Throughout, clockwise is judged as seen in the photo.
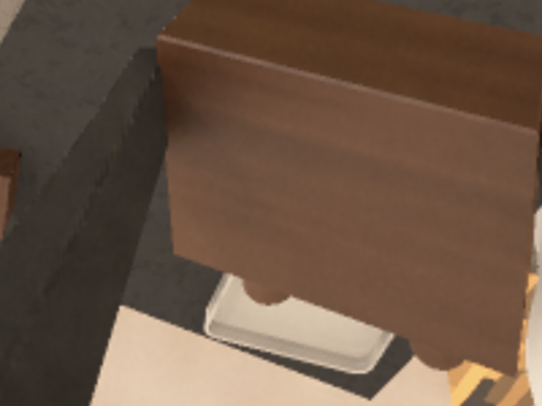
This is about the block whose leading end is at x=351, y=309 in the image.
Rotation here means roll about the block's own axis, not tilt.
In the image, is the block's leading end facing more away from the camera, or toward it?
Away
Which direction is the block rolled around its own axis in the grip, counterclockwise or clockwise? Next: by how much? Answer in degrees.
Clockwise, 19 degrees
